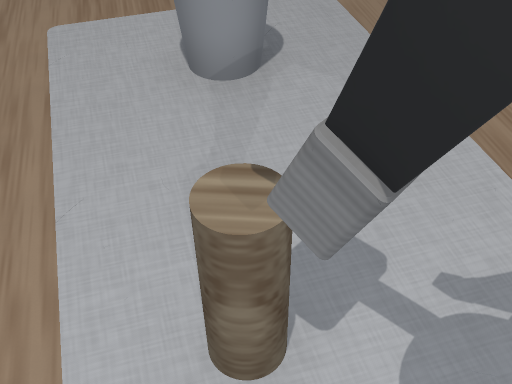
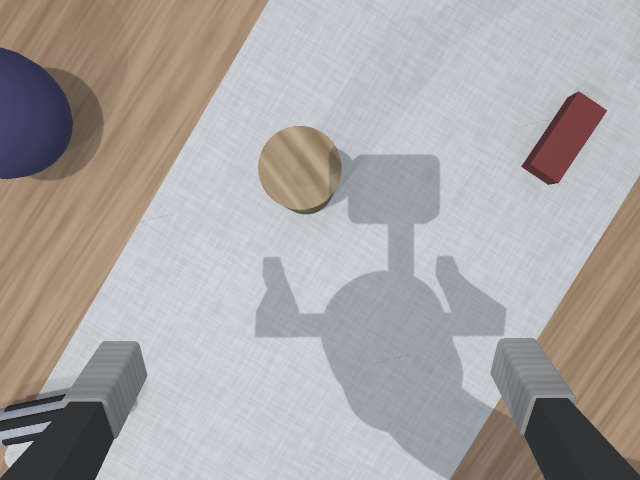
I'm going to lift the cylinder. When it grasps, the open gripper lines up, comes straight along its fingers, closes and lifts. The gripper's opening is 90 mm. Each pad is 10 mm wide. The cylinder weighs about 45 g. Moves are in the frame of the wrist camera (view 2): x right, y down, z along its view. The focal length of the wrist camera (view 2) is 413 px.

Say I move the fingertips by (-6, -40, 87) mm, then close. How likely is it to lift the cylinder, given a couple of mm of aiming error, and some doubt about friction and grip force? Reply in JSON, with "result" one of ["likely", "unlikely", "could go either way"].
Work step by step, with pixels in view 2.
Open fingertips: (210, 220) and (402, 219)
Their height above the table: 59 mm
Way in: clear.
The fingers overlap it by 1 mm from their tips.
They only catch its edge, so the first finger pushes it aside.
Answer: {"result": "unlikely"}

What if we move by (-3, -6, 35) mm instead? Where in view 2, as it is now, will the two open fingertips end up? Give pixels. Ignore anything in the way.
(178, 311) and (440, 309)

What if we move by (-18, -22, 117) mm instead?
(203, 256) and (370, 255)

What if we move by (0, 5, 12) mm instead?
(161, 364) and (475, 361)

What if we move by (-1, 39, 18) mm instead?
(167, 472) and (464, 469)
